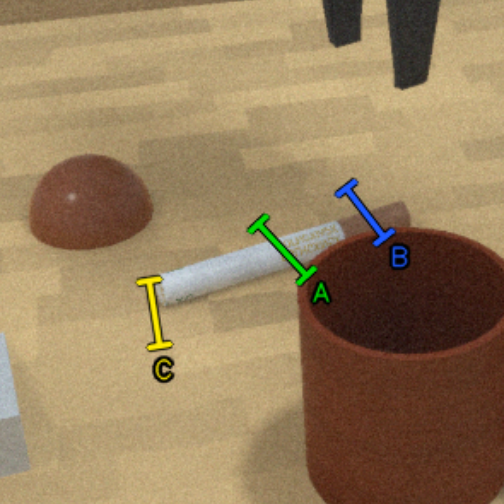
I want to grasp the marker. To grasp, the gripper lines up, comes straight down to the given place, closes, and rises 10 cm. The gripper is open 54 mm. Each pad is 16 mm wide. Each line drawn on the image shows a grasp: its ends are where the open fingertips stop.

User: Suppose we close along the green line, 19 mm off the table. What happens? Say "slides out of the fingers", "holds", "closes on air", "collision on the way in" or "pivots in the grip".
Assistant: closes on air
